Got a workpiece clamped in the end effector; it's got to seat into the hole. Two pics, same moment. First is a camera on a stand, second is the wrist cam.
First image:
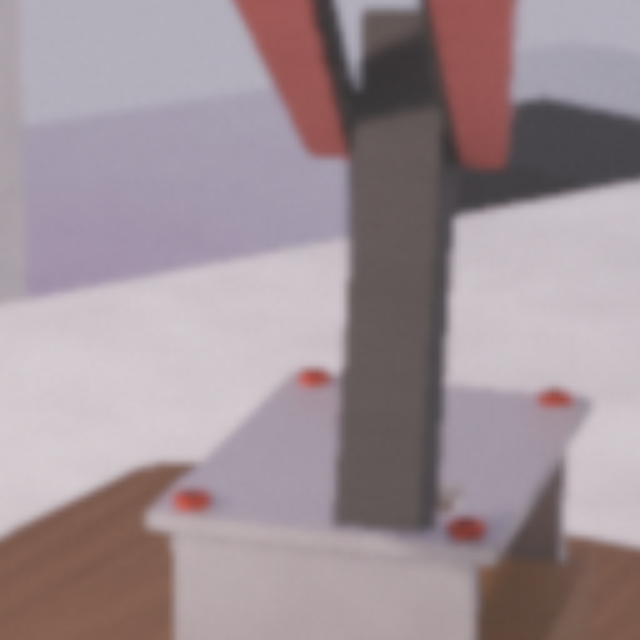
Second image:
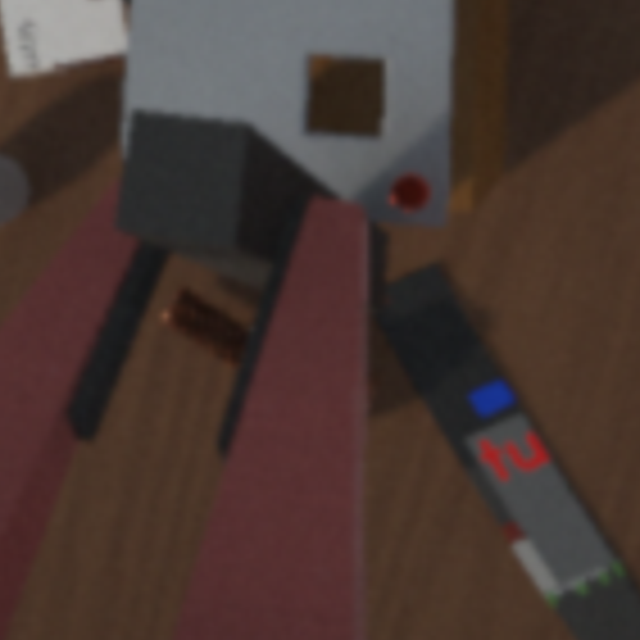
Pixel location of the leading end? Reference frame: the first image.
(385, 528)
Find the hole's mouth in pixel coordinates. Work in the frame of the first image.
(415, 495)
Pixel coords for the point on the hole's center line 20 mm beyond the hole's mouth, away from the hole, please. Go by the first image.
(418, 375)
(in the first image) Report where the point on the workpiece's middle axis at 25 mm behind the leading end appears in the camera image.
(394, 360)
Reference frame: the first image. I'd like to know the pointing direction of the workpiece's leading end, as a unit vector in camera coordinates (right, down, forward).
[-0.05, 1.00, 0.04]
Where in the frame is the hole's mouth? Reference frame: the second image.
(344, 96)
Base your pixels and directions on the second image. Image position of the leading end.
(346, 269)
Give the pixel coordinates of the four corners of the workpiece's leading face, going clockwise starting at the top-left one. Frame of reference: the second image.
(310, 226), (389, 234), (384, 312), (303, 304)
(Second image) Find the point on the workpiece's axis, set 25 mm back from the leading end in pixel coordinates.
(306, 248)
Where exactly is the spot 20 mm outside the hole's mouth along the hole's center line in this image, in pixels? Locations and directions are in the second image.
(316, 99)
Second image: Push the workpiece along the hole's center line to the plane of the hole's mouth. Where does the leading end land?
(352, 265)
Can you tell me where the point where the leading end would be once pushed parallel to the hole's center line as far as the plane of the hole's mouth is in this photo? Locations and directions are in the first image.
(384, 555)
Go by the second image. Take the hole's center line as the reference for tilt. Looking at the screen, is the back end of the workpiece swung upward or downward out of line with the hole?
upward
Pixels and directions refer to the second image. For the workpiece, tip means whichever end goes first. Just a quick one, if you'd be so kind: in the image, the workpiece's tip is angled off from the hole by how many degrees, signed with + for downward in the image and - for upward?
+16.1°
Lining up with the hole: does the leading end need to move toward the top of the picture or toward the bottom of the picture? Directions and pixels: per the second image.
Up
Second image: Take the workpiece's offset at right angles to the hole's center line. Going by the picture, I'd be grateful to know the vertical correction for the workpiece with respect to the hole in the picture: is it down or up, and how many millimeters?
Up, 28 mm
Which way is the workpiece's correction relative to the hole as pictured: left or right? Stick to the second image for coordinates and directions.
Left
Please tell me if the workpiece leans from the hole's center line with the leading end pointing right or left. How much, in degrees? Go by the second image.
1.4 deg right
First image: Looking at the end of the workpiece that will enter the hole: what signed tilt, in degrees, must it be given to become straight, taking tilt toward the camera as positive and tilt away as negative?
-16.0°
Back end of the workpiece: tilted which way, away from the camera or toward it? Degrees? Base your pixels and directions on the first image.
Away from the camera, 16.0°
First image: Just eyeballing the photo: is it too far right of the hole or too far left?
It's too far left.
